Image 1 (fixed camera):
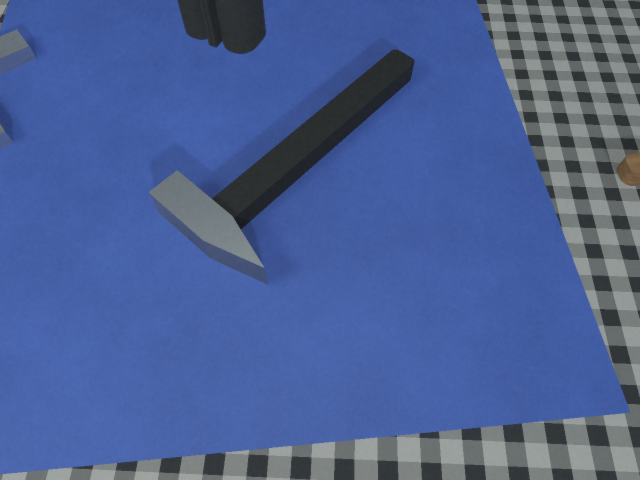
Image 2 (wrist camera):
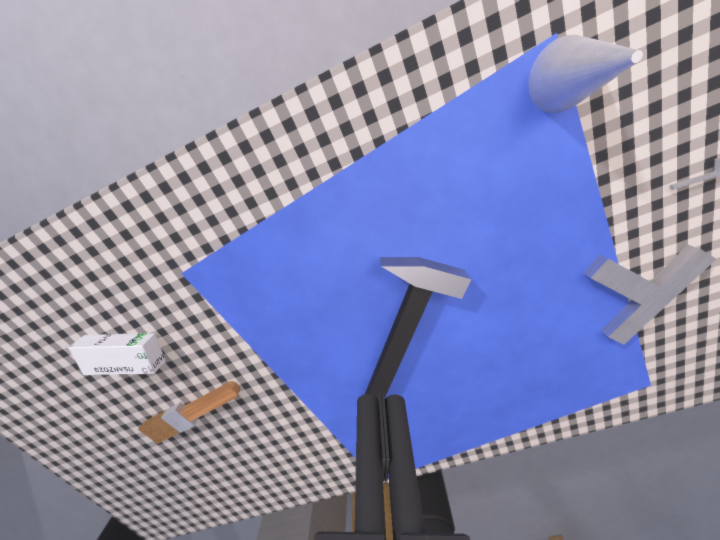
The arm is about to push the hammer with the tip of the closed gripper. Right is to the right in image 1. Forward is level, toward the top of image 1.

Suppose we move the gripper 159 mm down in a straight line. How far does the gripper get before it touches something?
All the way
